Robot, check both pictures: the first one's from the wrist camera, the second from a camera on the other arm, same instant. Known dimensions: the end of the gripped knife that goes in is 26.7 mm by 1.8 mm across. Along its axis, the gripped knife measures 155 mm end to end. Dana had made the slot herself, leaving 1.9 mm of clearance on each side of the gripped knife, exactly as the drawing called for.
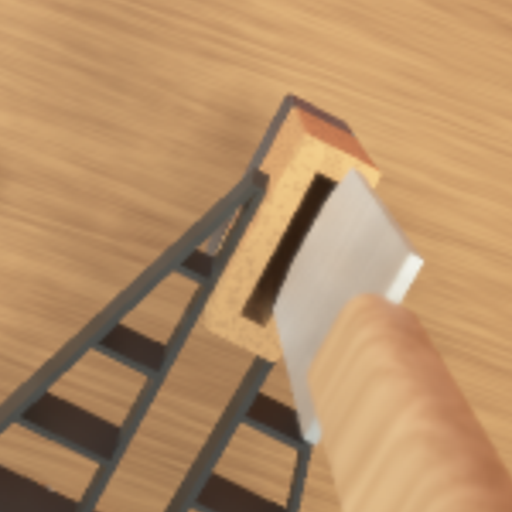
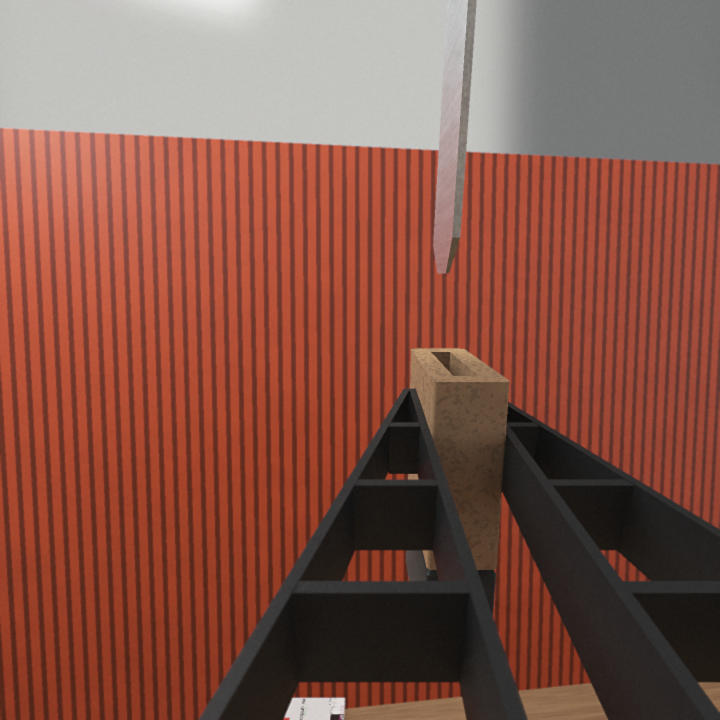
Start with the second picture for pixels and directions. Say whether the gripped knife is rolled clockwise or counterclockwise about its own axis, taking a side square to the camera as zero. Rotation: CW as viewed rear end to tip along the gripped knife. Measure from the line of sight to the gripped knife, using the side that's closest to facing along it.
Counterclockwise

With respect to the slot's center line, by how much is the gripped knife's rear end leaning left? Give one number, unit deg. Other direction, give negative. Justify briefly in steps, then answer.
Tip at [443, 273]
50 mm back along its center line: [456, 61]
If it were straight, that would be at [450, 60]
The difference has a component of 5.6 px right
At about 4.28 px/mm, that's 5.6 / 4.28 = 1.3 mm
Its rear end leans asin(1.3 / 50) = 1° that way, so its tip points left
Answer: -1

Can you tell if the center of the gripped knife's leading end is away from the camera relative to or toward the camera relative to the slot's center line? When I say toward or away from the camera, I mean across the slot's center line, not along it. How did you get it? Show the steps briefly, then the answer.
The second picture: tip at [443, 273], slot at [451, 362]
The first picture: tip at [312, 231], slot at [290, 251]
Let g be the gap along the axis, d the offset away from the second picture's camera, and s the offset to the right in the second picture
s ≈ -3.0 mm
In the second picture it looks 23.2 mm out along the axis: 0.98 g + 0.19 d = 23.2
In the first picture it looks 4.4 mm across the axis (right is positive): 0.79 d + 0.61 s = 4.4
Solving: g = 22.1 mm, d = 7.9 mm
Answer: Away

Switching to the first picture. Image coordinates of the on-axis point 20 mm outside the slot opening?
[295, 275]

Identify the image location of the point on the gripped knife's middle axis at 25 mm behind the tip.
[326, 265]

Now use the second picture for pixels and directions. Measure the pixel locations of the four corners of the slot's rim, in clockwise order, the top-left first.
[430, 351], [450, 351], [479, 376], [453, 376]

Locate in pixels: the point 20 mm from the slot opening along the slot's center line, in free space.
[454, 282]

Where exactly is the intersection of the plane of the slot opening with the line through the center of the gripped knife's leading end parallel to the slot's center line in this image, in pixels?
[440, 356]

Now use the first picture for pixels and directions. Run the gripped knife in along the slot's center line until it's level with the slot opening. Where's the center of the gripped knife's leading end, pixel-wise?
[305, 208]

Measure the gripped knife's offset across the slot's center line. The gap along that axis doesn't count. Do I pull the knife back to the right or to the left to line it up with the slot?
left
